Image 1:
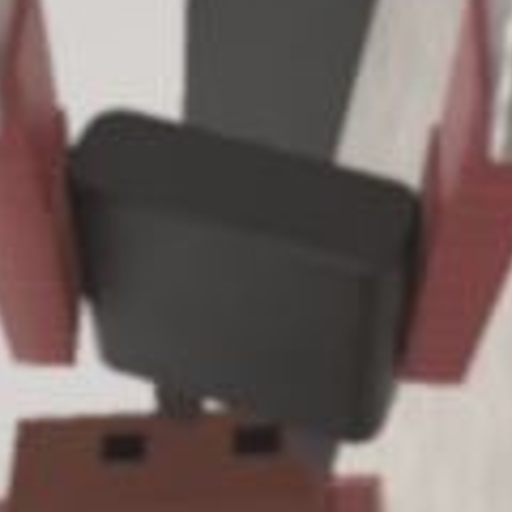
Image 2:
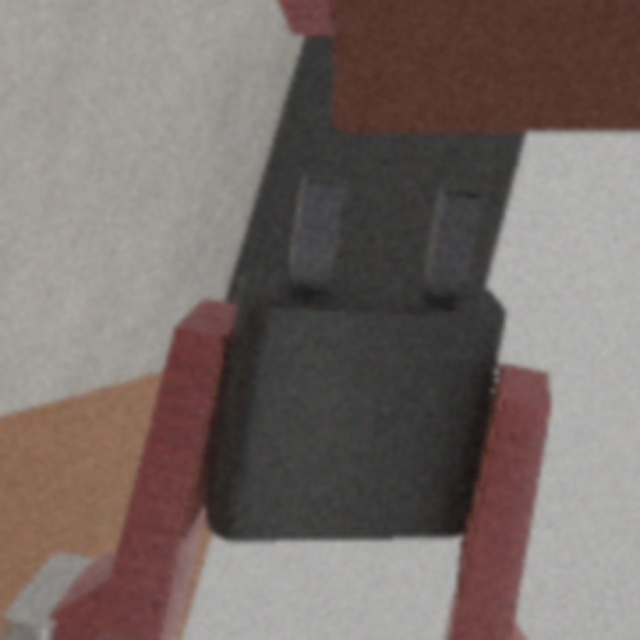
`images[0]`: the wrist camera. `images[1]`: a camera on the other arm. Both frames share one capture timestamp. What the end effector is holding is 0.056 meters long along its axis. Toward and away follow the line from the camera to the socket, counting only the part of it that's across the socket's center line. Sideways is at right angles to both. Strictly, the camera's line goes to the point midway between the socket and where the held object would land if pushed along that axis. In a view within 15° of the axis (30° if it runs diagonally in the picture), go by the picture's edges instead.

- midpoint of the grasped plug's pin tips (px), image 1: [248, 434]
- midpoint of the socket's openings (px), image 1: [190, 443]
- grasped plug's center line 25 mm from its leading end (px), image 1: [244, 338]
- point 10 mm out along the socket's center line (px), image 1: [175, 414]
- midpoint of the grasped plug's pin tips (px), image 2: [394, 184]
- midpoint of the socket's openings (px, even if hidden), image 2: [467, 125]
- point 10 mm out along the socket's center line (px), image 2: [467, 187]
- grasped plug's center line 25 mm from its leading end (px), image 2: [369, 335]
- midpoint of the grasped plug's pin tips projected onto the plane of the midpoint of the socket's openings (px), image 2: [393, 127]
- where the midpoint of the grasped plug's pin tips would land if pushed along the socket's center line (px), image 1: [259, 459]

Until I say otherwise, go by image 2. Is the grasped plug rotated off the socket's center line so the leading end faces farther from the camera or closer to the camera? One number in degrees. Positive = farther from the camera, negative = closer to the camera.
-6

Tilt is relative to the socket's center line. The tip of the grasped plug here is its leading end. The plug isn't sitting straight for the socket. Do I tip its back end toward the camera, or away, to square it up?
Toward

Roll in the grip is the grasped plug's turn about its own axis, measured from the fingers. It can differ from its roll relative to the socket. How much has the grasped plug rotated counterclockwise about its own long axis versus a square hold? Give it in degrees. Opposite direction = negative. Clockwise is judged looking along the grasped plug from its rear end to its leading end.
-19

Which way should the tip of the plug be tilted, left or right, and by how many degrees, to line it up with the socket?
Left, 9 degrees

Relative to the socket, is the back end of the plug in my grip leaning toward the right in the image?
No

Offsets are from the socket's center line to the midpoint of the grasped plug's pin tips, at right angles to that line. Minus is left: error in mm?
-11.6 mm

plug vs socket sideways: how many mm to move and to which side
11.6 mm, right

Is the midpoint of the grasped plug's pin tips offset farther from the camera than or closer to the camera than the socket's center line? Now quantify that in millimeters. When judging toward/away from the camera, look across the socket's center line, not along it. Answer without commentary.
2.7 mm closer

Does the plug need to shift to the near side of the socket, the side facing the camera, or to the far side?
far

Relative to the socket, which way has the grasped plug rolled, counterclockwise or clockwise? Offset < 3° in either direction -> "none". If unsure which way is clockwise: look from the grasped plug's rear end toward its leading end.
clockwise

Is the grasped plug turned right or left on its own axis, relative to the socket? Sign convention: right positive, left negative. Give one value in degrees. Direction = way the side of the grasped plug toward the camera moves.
18
